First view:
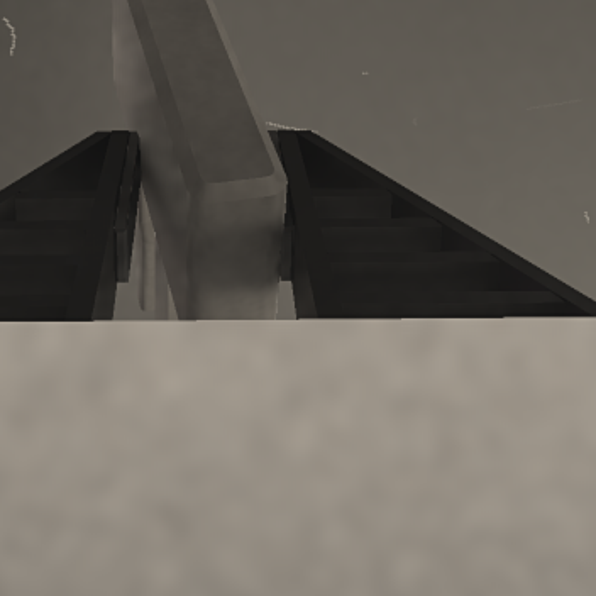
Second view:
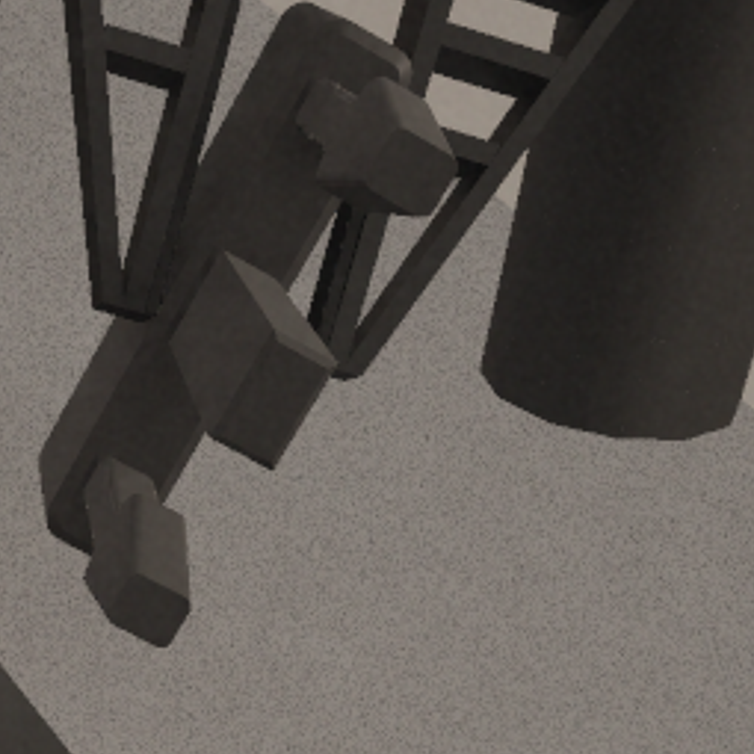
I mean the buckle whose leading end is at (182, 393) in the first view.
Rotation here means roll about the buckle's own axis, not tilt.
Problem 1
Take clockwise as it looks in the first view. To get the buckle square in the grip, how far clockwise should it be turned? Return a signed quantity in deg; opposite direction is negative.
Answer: +11.9
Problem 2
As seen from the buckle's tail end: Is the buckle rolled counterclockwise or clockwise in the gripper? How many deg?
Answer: counterclockwise, 11.9°
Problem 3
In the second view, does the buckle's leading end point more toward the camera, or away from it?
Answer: toward
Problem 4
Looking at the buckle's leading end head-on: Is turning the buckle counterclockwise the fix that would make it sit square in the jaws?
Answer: yes
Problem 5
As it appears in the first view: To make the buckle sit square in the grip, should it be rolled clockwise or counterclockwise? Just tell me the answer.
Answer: clockwise
